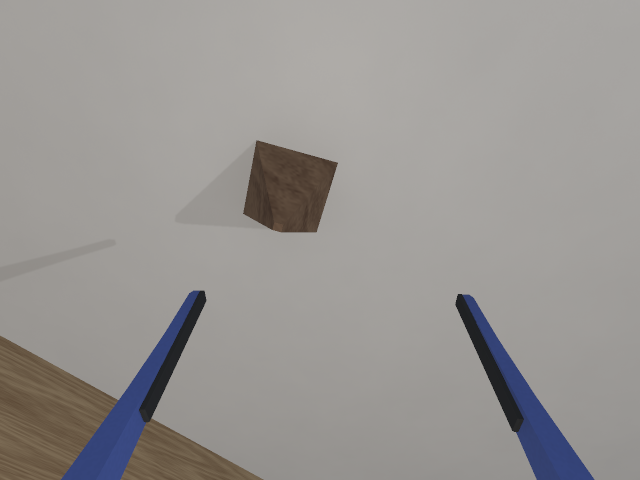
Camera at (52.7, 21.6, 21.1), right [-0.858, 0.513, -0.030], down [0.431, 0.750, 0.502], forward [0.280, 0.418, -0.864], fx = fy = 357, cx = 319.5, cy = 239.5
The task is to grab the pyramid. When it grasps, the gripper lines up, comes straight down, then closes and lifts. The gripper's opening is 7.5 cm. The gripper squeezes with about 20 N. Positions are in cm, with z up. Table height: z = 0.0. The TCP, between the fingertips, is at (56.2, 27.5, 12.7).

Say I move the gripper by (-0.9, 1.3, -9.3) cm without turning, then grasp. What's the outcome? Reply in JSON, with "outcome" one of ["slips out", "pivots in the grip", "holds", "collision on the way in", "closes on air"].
{"outcome": "collision on the way in"}

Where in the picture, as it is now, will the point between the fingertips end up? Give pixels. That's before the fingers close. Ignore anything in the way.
(356, 195)

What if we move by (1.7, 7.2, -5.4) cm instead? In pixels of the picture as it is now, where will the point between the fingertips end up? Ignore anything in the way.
(370, 337)

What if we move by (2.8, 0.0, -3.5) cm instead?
(270, 268)

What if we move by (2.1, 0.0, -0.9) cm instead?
(274, 302)

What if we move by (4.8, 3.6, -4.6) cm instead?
(282, 325)
